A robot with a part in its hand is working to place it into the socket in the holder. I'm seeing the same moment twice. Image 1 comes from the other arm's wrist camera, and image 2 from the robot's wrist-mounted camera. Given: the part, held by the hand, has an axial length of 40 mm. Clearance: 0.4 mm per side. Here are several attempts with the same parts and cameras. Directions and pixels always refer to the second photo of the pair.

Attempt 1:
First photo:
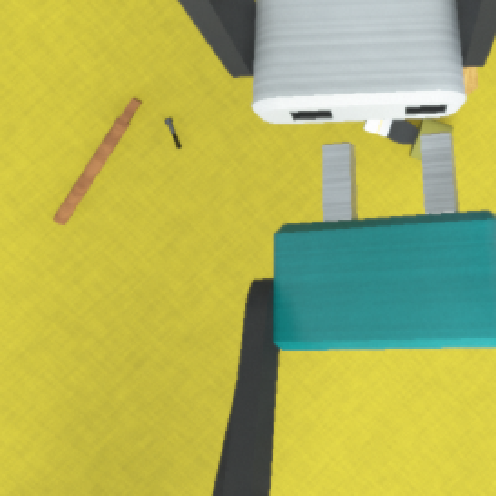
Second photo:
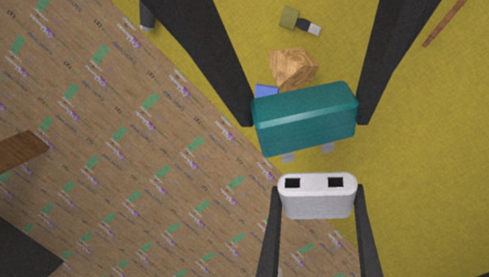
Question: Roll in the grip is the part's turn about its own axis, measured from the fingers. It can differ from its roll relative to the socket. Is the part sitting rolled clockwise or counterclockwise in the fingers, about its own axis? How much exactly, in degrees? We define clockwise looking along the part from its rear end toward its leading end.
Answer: Counterclockwise, 16 degrees
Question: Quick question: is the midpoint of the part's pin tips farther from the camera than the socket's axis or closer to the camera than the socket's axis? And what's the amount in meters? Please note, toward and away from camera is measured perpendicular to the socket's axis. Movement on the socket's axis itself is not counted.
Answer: Farther, 0.0160 m
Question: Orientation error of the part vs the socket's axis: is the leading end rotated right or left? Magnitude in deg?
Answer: 0 degrees
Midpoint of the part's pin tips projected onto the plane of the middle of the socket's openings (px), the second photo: (308, 155)

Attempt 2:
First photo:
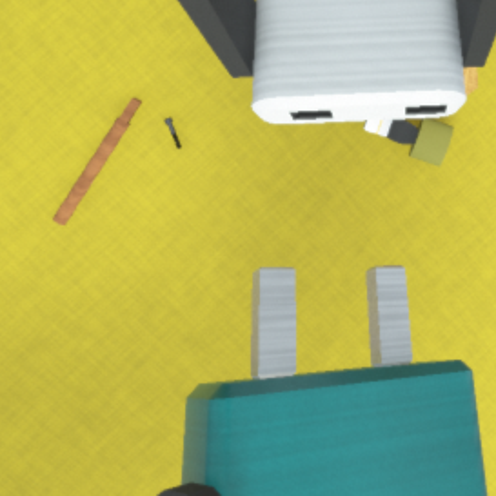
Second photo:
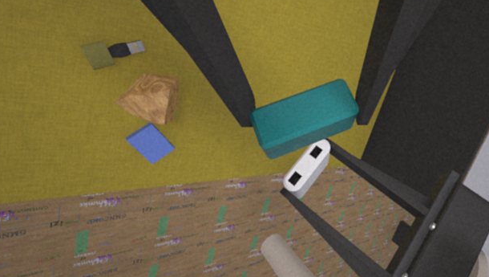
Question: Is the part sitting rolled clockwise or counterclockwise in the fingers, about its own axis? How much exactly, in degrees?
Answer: Counterclockwise, 22 degrees
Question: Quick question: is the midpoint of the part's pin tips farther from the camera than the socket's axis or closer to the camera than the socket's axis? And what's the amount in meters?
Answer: Farther, 0.0084 m
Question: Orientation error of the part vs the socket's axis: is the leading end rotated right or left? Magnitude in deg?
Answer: Left, 1 degree
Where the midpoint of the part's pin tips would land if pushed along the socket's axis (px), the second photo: (307, 152)
